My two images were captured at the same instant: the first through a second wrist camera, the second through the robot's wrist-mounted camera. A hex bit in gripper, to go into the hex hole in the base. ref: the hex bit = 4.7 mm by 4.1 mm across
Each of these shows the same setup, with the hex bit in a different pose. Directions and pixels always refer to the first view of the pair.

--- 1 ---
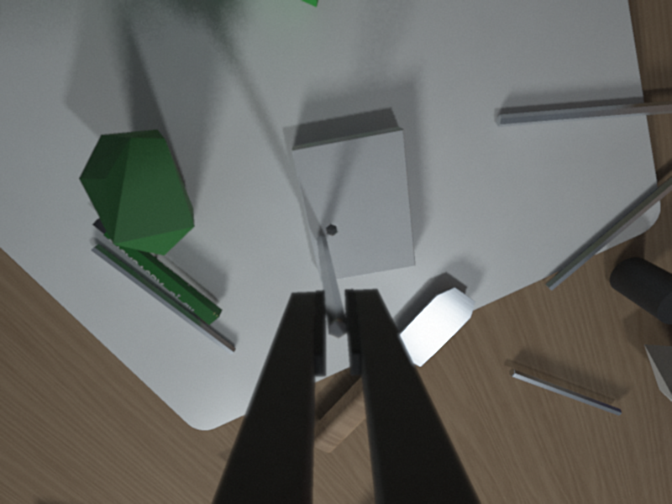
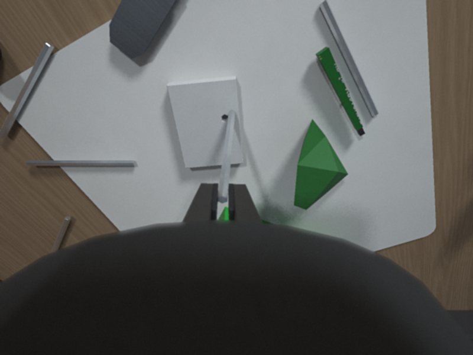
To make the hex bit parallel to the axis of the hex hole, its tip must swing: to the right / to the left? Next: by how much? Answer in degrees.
2.5° right
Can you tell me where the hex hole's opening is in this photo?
[331, 229]

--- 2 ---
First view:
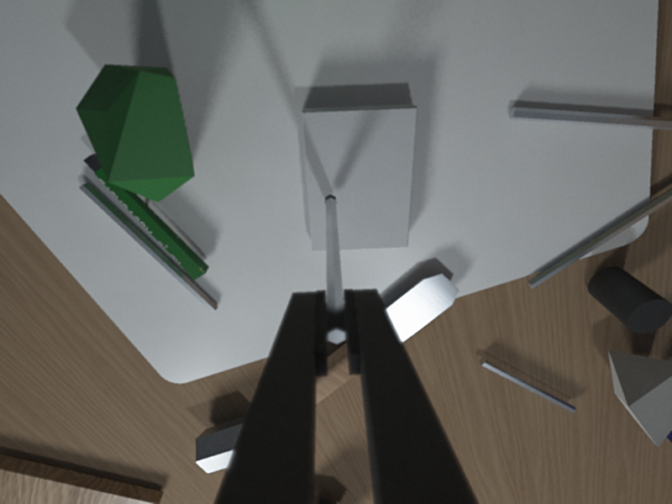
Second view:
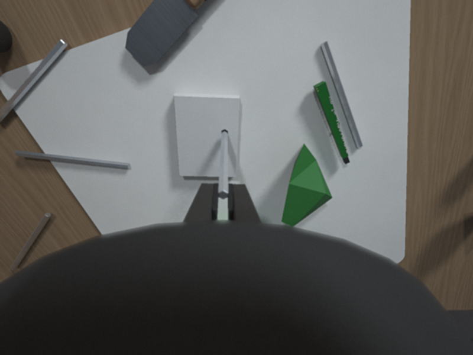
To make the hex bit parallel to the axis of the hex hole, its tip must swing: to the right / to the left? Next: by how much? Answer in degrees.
0.0°
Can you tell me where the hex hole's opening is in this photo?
[330, 200]
